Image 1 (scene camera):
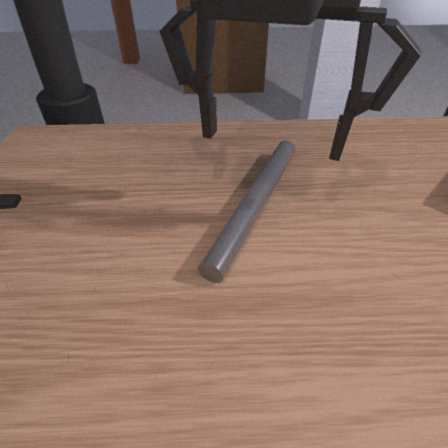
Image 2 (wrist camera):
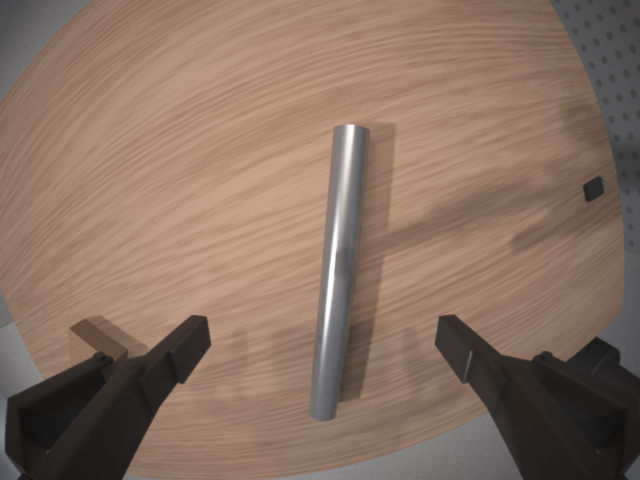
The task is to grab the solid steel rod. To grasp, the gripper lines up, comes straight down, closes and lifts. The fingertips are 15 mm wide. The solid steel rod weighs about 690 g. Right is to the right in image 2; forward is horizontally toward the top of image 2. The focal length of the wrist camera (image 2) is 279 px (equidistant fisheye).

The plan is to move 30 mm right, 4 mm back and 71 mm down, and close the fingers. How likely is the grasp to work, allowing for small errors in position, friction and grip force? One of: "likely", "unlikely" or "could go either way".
likely

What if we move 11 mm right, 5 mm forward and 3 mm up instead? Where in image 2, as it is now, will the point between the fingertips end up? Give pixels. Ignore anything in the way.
(350, 328)

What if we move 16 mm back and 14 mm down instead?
(322, 350)
